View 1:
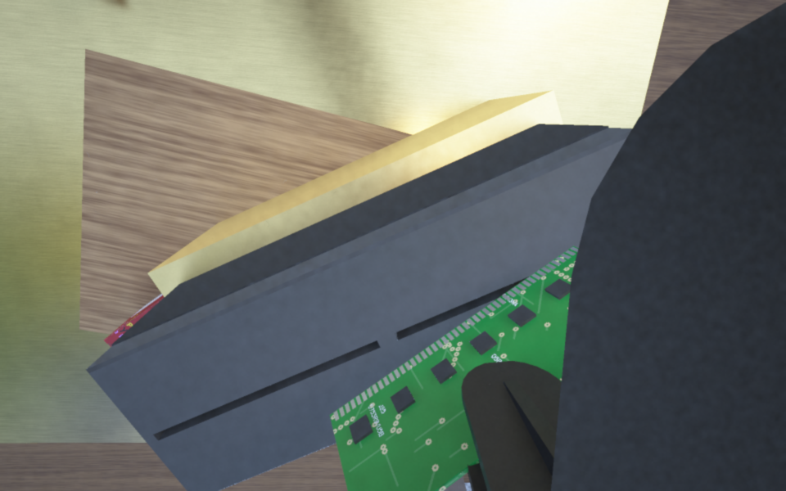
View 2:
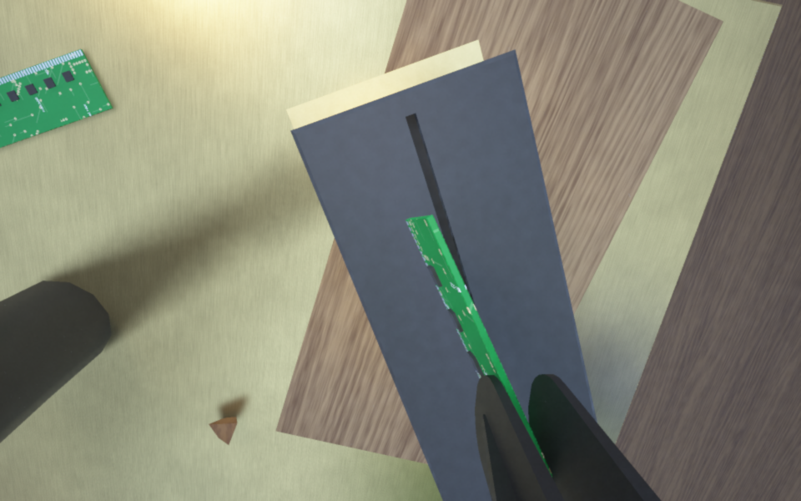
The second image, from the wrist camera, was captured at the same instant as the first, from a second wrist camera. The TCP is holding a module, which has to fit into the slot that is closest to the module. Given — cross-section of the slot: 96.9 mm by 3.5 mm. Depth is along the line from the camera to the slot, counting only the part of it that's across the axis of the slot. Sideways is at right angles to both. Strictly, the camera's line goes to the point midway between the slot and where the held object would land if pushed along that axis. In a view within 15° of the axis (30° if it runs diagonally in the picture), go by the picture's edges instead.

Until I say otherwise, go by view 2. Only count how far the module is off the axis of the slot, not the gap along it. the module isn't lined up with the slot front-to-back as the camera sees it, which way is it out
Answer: back, away from the camera

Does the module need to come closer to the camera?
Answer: Yes.

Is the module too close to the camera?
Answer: No.

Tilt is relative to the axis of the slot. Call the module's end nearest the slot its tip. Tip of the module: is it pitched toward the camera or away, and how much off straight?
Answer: Away, 12°

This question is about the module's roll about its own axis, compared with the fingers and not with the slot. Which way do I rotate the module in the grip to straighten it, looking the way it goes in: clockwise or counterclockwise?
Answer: clockwise

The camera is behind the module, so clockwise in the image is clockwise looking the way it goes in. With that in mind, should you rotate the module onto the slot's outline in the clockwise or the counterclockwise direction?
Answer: Rotate it in the clockwise direction.

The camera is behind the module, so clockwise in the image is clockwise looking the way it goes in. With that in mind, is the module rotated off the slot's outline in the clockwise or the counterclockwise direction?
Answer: It's rotated off in the counterclockwise direction.

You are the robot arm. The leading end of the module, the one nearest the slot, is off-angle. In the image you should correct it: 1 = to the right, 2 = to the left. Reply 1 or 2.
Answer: 1

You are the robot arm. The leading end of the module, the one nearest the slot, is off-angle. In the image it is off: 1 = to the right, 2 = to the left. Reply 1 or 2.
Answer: 2

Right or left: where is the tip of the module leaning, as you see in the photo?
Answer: left
